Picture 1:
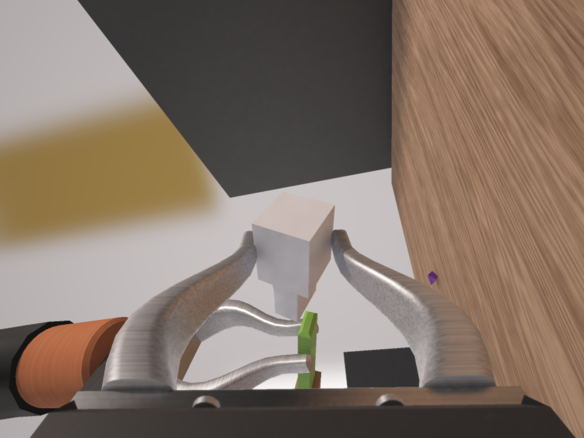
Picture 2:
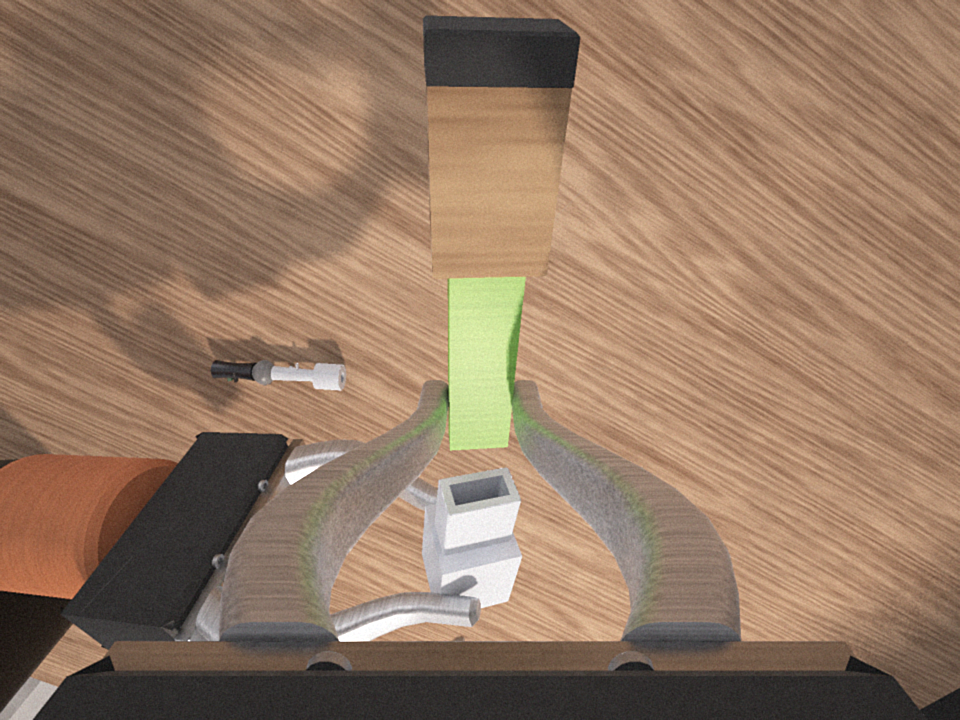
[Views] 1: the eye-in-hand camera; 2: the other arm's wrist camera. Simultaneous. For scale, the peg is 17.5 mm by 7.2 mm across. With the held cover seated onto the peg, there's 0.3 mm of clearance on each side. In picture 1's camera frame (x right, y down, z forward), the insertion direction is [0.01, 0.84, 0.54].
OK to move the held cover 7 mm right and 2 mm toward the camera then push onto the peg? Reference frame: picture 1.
No. Swing the held cover's tail end 4 degrees away from the camera, pivoting on its leading end. Roll it 11 degrees counterclockwise, as seen from its tail end. Then make that move, and slide it straight on.
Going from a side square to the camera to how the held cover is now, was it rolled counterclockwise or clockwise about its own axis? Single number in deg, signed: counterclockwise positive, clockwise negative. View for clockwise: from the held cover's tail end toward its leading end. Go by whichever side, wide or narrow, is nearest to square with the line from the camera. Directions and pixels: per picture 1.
-27
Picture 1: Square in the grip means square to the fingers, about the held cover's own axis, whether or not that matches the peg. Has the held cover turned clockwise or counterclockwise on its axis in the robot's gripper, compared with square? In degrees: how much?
27 degrees clockwise
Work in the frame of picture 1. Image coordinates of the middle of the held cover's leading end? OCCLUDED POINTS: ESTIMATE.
(296, 300)
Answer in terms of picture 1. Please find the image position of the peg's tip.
(308, 321)
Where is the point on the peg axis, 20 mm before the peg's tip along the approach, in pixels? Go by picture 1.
(308, 296)
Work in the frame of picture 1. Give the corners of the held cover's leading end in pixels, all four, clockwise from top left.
(294, 281), (316, 289), (297, 322), (273, 312)
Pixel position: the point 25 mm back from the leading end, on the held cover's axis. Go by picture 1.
(295, 267)
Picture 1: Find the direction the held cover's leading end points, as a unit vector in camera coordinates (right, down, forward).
[0.02, 0.80, 0.60]
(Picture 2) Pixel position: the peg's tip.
(477, 443)
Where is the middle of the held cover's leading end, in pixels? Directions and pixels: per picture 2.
(479, 489)
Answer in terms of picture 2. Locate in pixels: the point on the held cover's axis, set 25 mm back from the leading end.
(472, 532)
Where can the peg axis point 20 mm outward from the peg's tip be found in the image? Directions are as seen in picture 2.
(475, 482)
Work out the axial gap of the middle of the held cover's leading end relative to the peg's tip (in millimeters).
14
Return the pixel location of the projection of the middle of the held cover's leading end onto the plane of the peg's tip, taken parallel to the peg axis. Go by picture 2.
(481, 461)
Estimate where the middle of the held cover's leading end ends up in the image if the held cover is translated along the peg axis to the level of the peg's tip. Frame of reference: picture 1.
(296, 318)
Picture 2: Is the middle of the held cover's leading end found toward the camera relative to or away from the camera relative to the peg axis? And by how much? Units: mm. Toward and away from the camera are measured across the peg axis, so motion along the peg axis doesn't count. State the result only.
7 mm toward
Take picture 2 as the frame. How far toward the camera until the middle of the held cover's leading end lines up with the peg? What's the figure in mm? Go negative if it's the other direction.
-7
